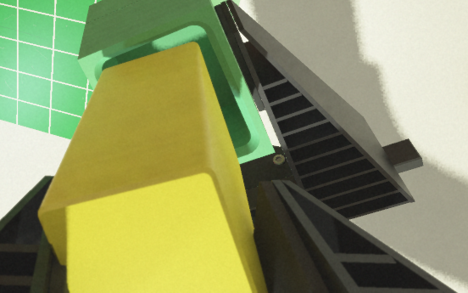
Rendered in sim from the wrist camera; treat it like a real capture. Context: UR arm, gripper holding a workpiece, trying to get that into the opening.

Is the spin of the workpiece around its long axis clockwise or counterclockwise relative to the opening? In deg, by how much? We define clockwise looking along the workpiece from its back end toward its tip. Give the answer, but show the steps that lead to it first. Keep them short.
Across its tip, its midline runs from (125,130) to (216,105)
Matched to the opening, that would run from (127,133) to (215,102)
So it's rolled about 5° clockwise
=> Clockwise, 5°
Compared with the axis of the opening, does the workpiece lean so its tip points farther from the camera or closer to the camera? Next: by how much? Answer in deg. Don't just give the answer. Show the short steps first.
If it were straight, the workpiece would be seen about 31° from end-on
It's seen about 22° from end-on
Its back end leans 31 - 22 = 9° closer to the camera, so its tip points farther from the camera
=> Farther, 9°
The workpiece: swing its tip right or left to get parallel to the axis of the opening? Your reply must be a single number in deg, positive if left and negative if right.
+3
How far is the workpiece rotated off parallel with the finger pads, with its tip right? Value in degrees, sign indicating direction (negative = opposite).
+8
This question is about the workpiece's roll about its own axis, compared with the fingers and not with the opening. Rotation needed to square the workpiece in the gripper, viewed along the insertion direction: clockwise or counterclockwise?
Clockwise
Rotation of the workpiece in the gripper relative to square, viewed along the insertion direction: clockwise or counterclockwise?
Counterclockwise
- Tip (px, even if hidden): (170,118)
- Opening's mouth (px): (177,106)
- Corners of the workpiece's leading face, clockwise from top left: (103,71), (195,42), (237,165), (147,187)
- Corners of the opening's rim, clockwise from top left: (97,66), (201,24), (255,145), (156,179)
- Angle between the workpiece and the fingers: 9°
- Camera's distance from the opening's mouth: 14.2 cm
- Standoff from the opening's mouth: 5.6 mm
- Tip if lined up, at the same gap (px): (179,118)
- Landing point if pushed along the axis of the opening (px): (168,106)
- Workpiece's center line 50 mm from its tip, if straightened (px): (189,280)
